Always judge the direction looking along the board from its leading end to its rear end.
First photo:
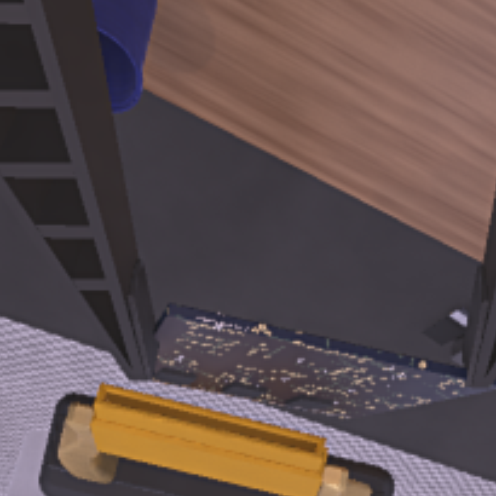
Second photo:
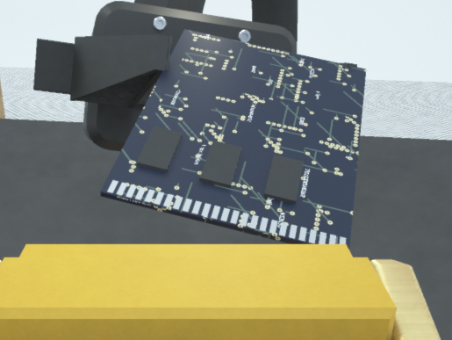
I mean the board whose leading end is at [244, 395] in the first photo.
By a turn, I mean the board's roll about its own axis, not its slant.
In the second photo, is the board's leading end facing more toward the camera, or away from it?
toward
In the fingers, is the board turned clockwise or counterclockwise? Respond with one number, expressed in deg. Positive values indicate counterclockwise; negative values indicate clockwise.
7.2
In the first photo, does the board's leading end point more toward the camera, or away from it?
away
